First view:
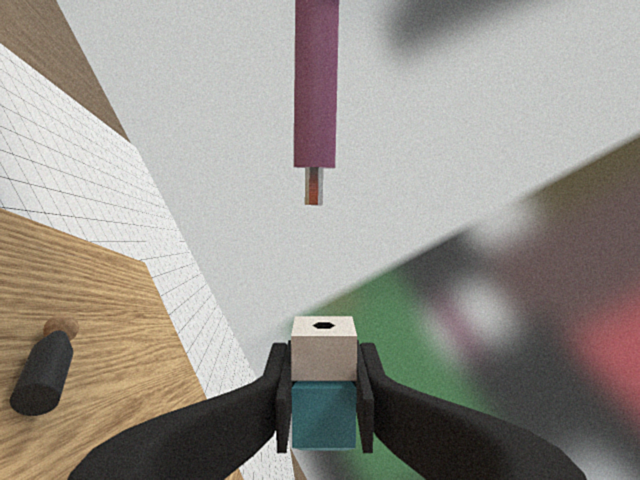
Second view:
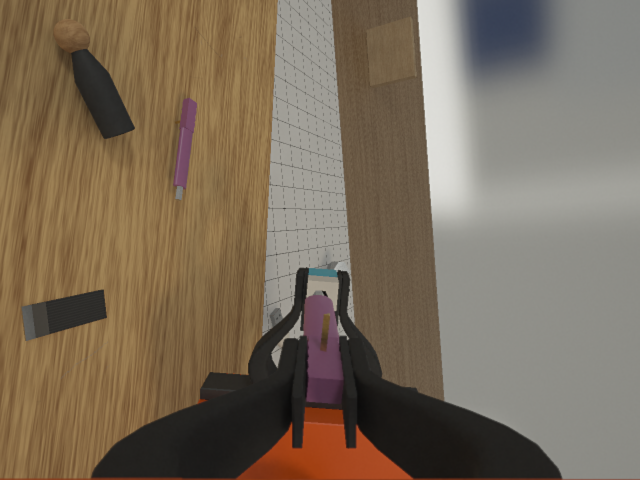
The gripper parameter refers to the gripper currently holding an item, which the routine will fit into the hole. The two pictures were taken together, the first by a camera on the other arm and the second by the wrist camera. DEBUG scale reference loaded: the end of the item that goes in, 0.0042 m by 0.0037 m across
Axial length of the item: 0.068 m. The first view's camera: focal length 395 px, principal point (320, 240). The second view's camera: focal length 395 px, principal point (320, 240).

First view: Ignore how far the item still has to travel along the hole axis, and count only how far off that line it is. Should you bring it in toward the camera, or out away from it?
In toward the camera

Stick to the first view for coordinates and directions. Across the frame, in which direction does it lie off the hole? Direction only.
left

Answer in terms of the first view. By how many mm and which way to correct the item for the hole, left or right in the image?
2.3 mm right
